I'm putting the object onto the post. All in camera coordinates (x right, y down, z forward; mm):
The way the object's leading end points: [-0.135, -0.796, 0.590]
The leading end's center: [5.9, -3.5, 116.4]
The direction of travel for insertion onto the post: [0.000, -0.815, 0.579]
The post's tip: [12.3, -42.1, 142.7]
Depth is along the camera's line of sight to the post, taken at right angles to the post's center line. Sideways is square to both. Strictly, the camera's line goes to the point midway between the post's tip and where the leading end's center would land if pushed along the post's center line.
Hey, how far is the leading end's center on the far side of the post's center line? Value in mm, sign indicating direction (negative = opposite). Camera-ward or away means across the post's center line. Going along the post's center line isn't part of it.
+0.2

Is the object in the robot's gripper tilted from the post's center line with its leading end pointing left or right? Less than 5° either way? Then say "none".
Left

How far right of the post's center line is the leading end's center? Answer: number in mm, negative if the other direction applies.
-6.5
